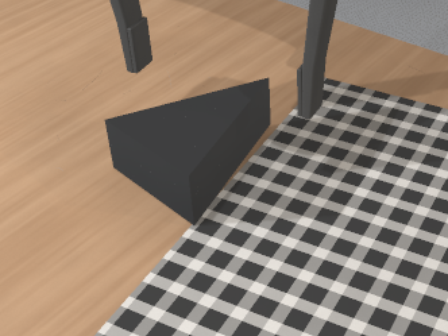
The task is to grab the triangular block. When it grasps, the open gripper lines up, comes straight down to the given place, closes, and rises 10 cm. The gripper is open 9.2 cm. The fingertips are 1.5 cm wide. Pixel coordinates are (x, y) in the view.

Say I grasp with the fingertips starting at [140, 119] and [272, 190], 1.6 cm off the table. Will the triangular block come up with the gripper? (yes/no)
yes
